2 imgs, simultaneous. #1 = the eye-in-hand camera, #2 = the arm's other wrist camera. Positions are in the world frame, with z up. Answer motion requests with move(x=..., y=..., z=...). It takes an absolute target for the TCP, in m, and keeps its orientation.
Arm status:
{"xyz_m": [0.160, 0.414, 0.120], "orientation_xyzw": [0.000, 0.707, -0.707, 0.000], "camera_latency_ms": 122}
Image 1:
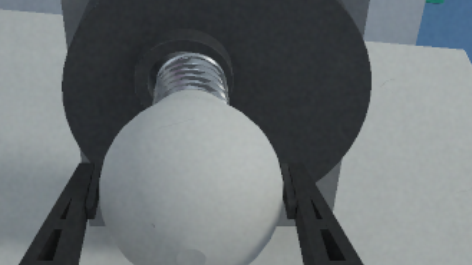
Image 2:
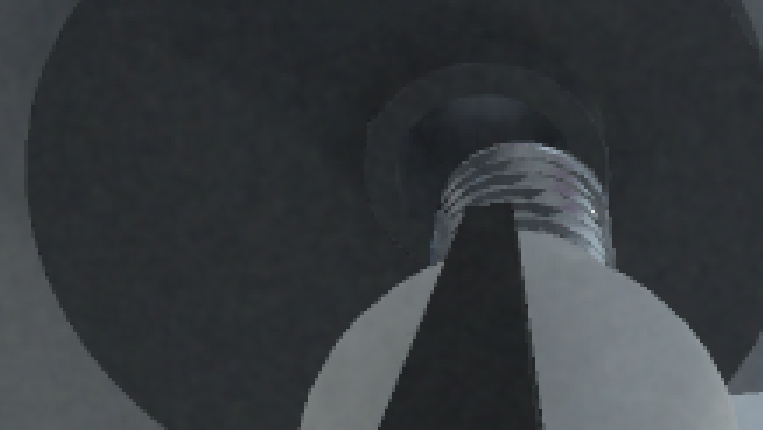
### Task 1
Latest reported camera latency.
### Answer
122 ms
